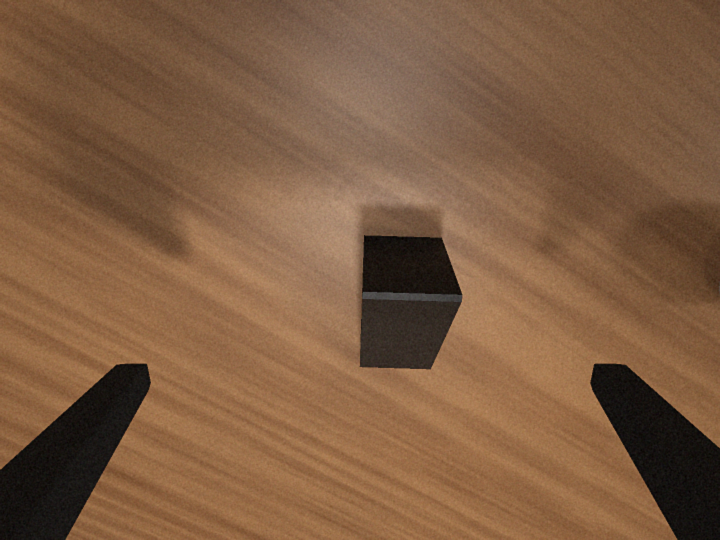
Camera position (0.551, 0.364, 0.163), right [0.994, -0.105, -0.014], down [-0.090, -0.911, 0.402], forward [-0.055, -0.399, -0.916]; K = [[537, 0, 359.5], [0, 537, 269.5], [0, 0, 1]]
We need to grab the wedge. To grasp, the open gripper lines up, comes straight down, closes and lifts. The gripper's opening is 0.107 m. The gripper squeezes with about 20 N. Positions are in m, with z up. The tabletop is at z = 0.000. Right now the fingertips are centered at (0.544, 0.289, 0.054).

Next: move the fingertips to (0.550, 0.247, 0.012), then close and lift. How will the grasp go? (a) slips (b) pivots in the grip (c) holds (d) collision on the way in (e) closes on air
e
